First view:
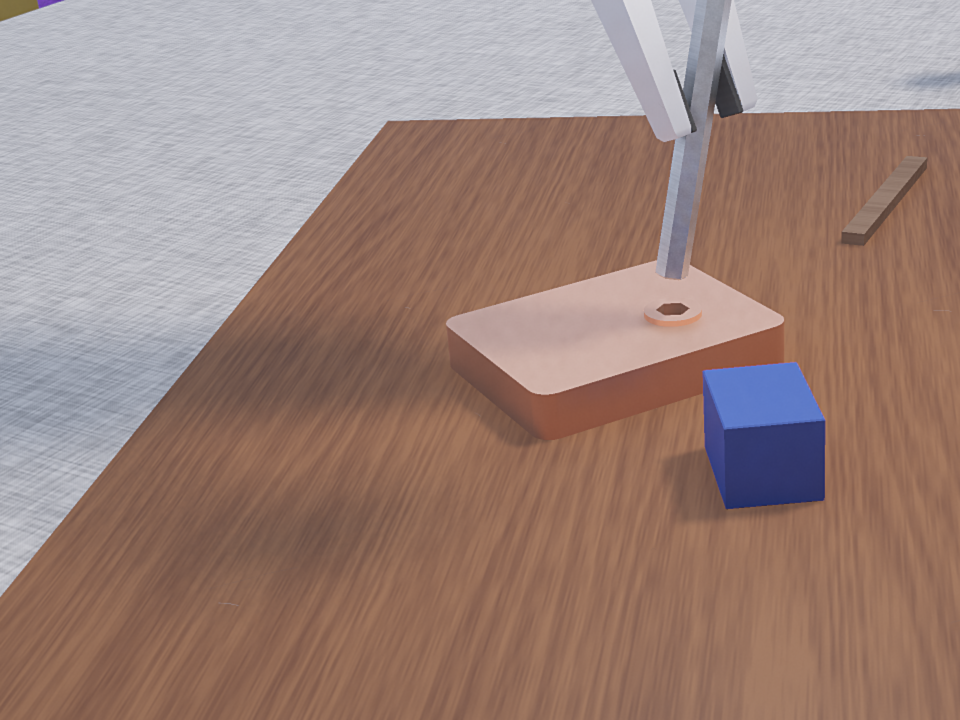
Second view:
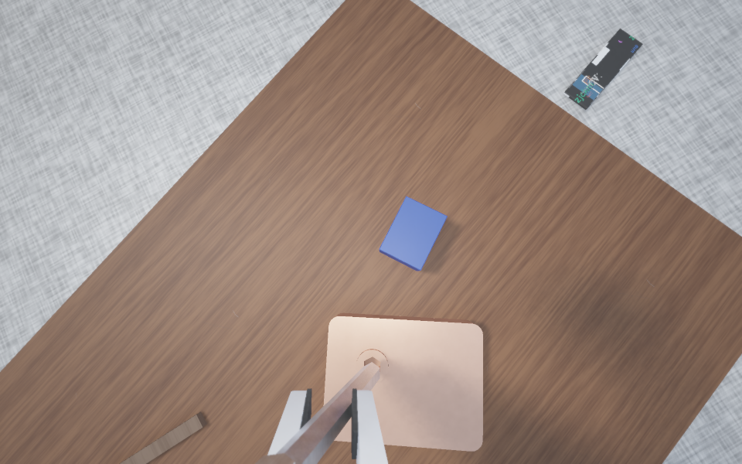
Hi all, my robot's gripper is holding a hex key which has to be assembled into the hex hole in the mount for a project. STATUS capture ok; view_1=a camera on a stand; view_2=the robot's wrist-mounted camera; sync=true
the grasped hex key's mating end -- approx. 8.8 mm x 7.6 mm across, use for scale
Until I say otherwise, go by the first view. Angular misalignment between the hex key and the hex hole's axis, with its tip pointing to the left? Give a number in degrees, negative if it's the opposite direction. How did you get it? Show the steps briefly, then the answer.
Tip at [671, 276]
50 mm back along its center line: [699, 91]
If it were straight, that would be at [664, 95]
The difference has a component of 35.4 px to the right
At about 3.93 px/mm, that's 35.4 / 3.93 = 9.0 mm
Its tail end leans asin(9.0 / 50) = 10° that way, so its tip points to the left
Answer: 10
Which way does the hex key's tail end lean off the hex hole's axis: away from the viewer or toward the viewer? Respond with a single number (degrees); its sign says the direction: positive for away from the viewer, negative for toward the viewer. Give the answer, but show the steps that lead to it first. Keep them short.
If it were straight, the hex key would be seen about 67° from end-on
It's seen about 74° from end-on
Its tail end leans 74 - 67 = 7° away from the viewer, so its tip points toward the viewer
Answer: 7
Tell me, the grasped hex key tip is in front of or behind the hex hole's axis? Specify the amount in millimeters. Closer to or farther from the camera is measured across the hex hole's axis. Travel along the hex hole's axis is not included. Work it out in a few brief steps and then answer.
The first view: tip at [671, 276], hex hole at [672, 309]
The second view: tip at [372, 371], hex hole at [372, 366]
Let g be the gap along the axis, d the offset away from the first view's camera, and s the offset to the right in the first view
s ≈ -0.1 mm
In the first view it looks 8.9 mm out along the axis: 0.91 g + 0.41 d = 8.9
In the second view it looks 2.2 mm out along the axis: 0.28 g + 0.87 d - 0.42 s = 2.2
Solving: g = 10.1 mm, d = -0.8 mm
Answer: in front, 0.8 mm
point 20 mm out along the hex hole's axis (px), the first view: [670, 240]
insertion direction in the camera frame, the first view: [0.08, 0.90, 0.42]
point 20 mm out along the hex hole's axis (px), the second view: [370, 380]
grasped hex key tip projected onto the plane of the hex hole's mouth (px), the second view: [372, 365]
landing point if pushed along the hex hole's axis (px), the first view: [672, 310]
